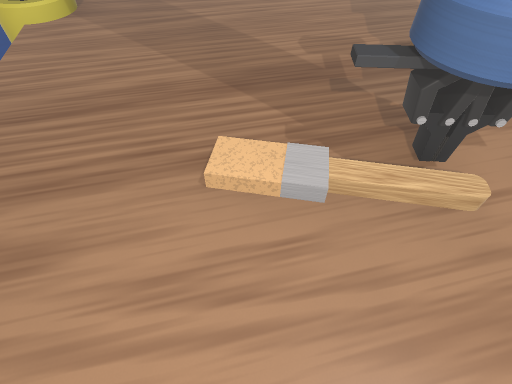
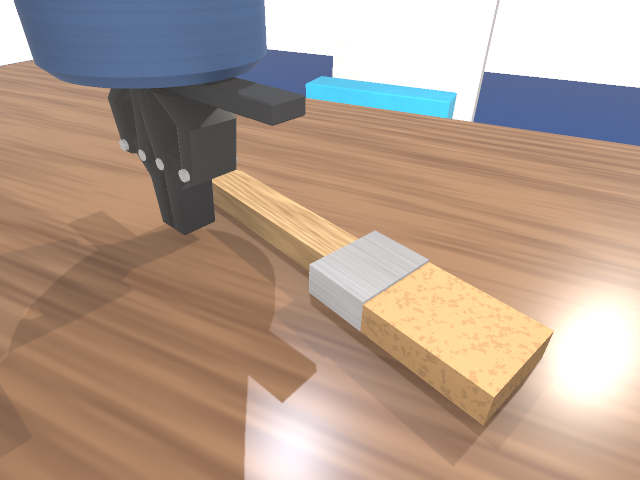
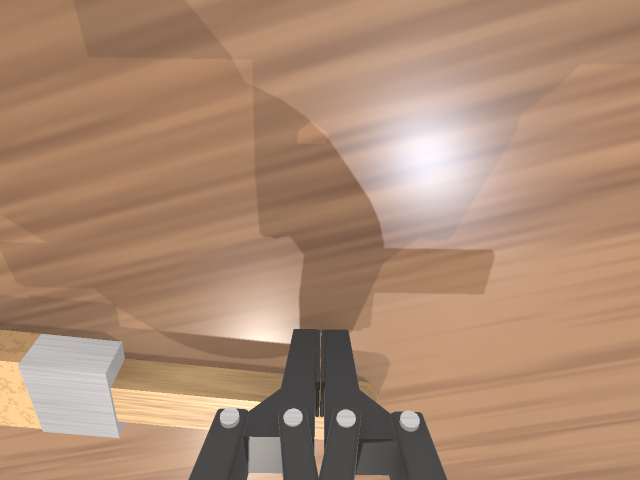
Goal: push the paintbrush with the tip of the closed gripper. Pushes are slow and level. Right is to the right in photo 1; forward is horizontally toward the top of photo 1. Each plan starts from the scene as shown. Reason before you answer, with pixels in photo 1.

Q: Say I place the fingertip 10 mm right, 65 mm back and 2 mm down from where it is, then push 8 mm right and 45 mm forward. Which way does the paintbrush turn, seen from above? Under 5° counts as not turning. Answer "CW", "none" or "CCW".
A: Center of mass: (324, 174)
Path: (494, 241) to (468, 177)
Looking along the push, its line passes 87 mm right of the center of mass.
Pushing on the right turns it counterclockwise.
Answer: CCW

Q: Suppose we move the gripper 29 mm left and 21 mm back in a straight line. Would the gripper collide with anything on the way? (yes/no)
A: Path of the gripper's tip: (428, 153) to (392, 175)
Height above the table: 6 mm to 6 mm
After 19 mm, a finger hits the paintbrush at (403, 166).
Answer: yes
